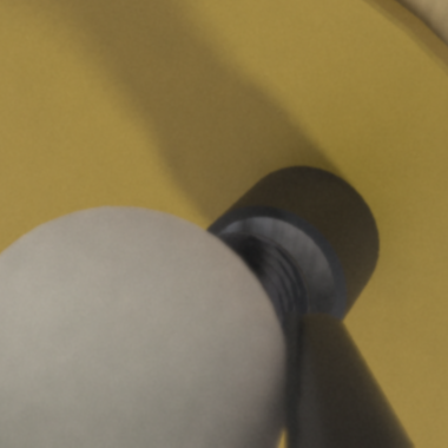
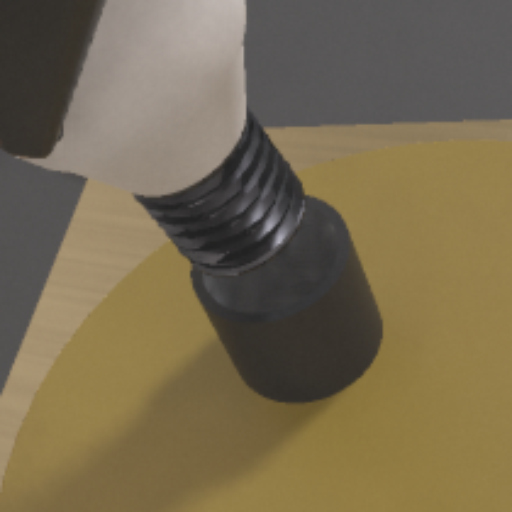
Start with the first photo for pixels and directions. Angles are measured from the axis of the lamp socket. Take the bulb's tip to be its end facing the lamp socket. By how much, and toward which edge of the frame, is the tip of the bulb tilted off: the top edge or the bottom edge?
9° toward the bottom edge
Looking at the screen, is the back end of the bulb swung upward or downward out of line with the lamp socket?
upward
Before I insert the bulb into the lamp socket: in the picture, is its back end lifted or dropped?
Lifted
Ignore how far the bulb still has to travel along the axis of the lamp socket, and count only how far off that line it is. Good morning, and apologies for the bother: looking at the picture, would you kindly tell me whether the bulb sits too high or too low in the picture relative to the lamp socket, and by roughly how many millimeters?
Too high, by 1 mm
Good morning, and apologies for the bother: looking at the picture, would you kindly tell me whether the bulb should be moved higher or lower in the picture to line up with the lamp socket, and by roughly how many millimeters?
Lower, by 1 mm
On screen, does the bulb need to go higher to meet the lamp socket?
No
